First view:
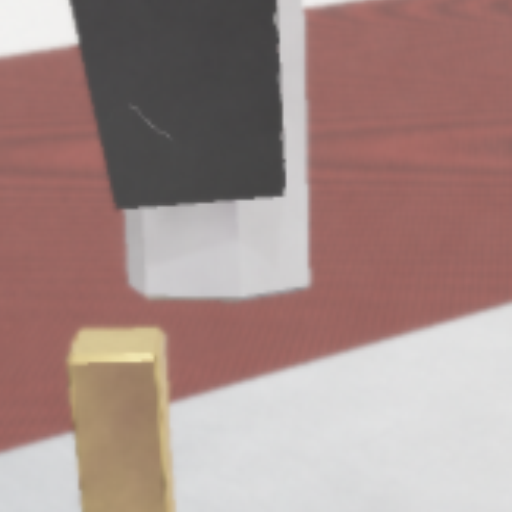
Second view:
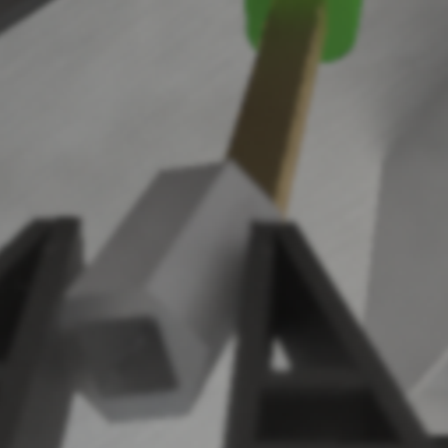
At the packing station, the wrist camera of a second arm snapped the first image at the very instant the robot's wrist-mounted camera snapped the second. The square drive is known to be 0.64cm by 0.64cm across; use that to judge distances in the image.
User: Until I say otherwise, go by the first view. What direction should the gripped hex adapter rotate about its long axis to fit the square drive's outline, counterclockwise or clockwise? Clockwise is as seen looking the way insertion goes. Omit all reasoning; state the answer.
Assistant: clockwise
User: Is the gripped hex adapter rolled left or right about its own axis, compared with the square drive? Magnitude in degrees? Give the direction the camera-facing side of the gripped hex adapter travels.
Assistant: 16 degrees right
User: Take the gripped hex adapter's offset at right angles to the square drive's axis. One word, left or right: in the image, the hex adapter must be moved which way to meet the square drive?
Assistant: left
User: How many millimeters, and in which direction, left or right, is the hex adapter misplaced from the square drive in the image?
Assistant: 7.3 mm, right
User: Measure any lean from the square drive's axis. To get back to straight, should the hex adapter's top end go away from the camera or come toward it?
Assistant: Toward
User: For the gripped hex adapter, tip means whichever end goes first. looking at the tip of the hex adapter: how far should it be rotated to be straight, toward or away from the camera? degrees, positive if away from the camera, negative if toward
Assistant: +9°
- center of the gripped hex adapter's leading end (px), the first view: (217,288)
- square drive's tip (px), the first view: (116,341)
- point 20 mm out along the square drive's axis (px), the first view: (92,43)
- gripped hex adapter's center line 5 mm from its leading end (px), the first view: (215,215)
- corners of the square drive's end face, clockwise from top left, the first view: (80,330), (157,327), (152,352), (73,355)
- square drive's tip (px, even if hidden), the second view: (232,276)
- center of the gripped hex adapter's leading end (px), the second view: (214,222)
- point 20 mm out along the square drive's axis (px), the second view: (199,402)
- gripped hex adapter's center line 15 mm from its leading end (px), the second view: (158,308)
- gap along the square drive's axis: 3.2 mm
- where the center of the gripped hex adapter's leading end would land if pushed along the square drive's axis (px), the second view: (219,204)
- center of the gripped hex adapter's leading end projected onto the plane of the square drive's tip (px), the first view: (220,333)
